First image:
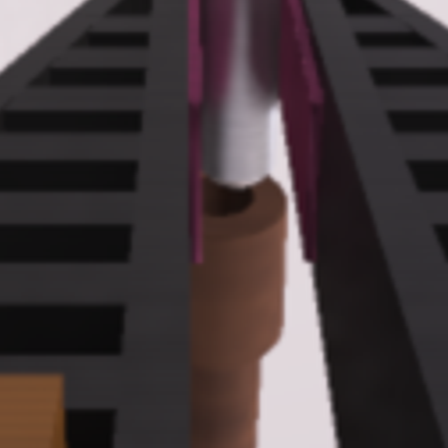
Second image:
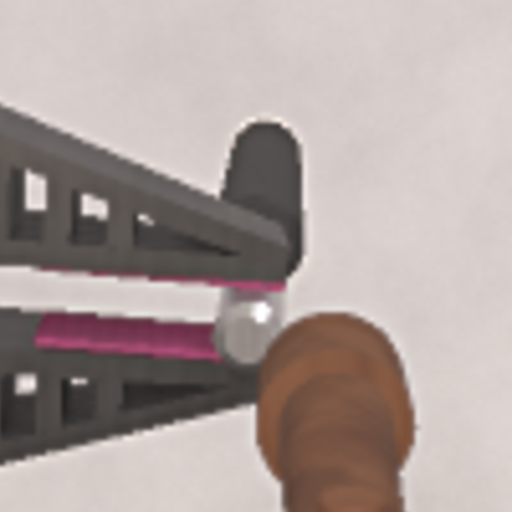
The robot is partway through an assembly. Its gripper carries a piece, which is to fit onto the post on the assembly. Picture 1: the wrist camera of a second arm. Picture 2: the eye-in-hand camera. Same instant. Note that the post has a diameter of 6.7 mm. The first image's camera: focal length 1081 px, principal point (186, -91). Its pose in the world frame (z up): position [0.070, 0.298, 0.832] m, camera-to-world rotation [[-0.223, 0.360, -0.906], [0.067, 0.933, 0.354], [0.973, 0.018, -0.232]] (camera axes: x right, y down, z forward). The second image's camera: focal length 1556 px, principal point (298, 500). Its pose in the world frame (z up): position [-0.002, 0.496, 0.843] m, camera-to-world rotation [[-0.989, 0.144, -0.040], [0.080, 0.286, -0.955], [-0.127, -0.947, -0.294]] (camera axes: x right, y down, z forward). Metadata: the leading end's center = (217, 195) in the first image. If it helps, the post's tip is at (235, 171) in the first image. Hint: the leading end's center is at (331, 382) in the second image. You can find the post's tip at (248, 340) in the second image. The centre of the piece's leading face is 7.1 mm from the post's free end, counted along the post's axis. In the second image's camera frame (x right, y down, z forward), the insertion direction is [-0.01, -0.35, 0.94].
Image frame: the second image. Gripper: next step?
Shift the piece 7.6 mm left and 2.0 mm up in the image. Then slide it straight on.
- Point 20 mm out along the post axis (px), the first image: (231, 369)
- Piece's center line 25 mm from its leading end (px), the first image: (213, 416)
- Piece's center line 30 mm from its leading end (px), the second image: (342, 497)
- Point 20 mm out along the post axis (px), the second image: (242, 401)
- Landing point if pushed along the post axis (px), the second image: (329, 361)
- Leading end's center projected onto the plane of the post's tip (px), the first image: (218, 126)
